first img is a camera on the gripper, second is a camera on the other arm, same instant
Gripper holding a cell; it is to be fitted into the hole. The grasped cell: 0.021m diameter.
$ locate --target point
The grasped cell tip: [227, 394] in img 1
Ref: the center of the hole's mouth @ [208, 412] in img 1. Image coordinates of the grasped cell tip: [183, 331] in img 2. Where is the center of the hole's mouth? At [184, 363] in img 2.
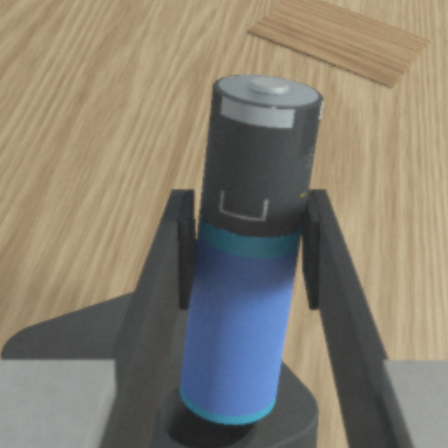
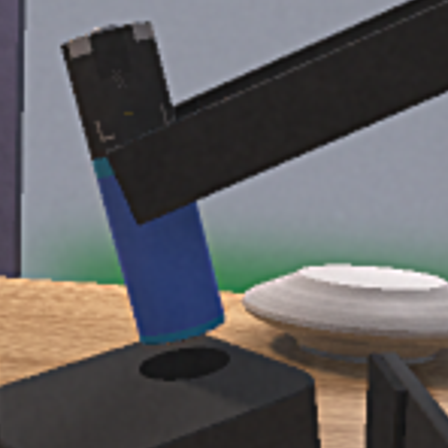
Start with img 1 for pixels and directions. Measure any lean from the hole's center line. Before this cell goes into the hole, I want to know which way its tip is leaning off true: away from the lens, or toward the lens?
Toward the lens

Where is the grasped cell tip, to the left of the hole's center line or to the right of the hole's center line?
right

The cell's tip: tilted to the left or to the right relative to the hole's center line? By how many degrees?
left, 7°

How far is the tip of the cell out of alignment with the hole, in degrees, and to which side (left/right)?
7 degrees, left
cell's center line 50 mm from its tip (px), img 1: [255, 186]
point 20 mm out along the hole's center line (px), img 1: [206, 344]
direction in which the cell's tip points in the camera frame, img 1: [-0.12, 0.92, 0.38]
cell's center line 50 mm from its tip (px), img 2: [129, 122]
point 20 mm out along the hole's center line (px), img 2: [173, 281]
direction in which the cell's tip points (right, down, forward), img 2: [0.25, 0.95, 0.21]
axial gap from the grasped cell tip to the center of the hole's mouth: 6 mm
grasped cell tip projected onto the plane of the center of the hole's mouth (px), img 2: [186, 356]
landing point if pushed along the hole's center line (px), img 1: [227, 415]

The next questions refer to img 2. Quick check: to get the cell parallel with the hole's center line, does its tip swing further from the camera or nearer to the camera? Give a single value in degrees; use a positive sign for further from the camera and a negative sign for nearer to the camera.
7
